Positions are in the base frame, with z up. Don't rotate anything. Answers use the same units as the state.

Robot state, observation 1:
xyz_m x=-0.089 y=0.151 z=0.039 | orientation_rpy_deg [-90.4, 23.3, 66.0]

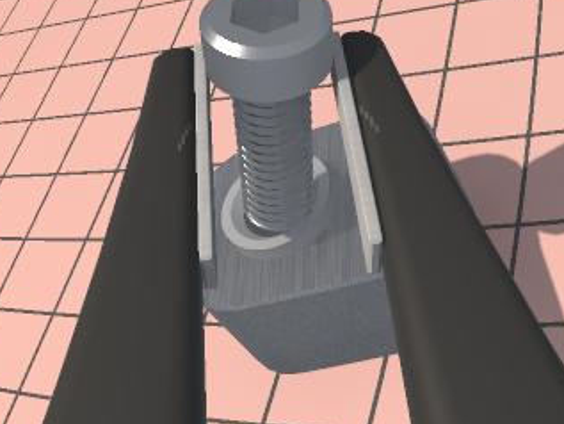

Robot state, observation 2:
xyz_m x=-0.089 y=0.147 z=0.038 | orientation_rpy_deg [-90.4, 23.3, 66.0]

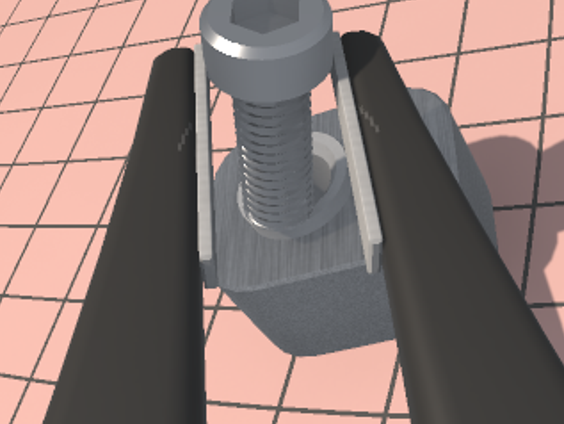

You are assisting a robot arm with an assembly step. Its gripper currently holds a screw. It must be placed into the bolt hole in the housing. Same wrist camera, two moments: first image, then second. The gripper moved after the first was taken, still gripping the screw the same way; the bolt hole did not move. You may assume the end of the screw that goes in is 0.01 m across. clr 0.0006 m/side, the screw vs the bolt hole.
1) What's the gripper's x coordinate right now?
-0.089

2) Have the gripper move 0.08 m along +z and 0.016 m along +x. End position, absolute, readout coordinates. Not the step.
x=-0.073 y=0.147 z=0.118

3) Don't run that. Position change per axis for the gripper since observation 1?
x=0.000 y=-0.004 z=-0.001
